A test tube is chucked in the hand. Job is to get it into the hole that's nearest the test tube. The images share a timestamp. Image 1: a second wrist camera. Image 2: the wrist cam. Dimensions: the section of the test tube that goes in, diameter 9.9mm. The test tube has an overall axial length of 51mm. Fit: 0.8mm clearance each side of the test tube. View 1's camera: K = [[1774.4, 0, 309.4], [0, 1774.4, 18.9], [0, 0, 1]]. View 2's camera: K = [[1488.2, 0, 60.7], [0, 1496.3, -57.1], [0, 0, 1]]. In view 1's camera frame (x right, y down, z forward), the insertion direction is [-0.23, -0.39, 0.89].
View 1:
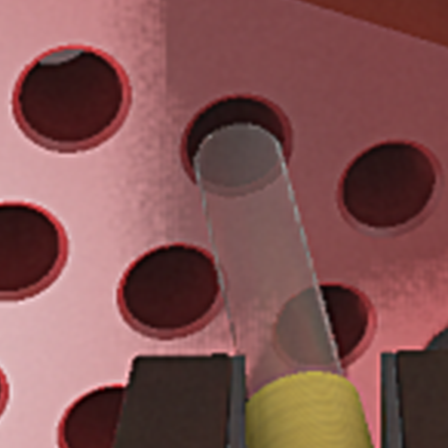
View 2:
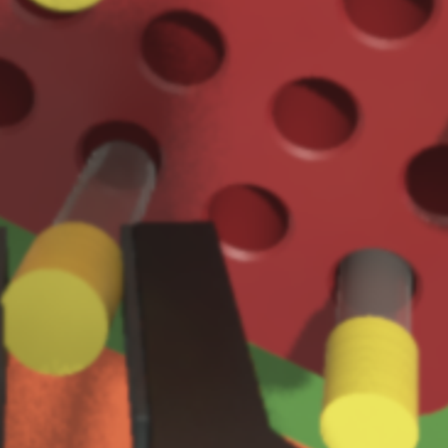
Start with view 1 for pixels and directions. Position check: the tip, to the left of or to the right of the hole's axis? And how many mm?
left, 0.4 mm
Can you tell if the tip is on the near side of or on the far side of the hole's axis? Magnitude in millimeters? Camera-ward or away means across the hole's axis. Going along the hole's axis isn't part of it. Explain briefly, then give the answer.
View 1: tip at [236, 153], hole at [237, 146]
View 2: tip at [121, 173], hole at [120, 159]
Let g be the gap along the axis, d the offset away from view 1's camera, and s the offset to the right in view 1
s ≈ -0.4 mm
In view 1 it looks 0.7 mm out along the axis: 0.49 g + 0.87 d = 0.7
In view 2 it looks 1.9 mm out along the axis: 0.58 g - 0.68 d + 0.44 s = 1.9
Solving: g = 2.7 mm, d = -0.7 mm
Final answer: near side, 0.7 mm
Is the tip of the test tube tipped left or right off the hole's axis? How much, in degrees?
right, 6°
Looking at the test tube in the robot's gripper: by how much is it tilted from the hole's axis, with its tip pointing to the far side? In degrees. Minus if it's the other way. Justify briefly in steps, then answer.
Tip at [236, 153]
30 mm back along its center line: [288, 360]
If it were straight, that would be at [296, 294]
The difference has a component of 64.9 px to the far side
At about 8.32 px/mm, that's 64.9 / 8.32 = 7.8 mm
Its rear end leans asin(7.8 / 30) = 15° that way, so its tip points to the near side
Final answer: -15
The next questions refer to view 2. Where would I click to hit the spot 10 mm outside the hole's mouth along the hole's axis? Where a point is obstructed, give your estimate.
[107, 200]
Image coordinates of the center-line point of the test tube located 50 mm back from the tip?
[53, 319]
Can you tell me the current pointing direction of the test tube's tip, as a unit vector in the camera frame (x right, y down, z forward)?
[0.18, -0.16, 0.97]
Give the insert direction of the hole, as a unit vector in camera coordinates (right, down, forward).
[0.21, -0.43, 0.88]
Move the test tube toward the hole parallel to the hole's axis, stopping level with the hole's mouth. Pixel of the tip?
[124, 163]
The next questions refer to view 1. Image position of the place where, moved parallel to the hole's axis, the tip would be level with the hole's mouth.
[231, 142]
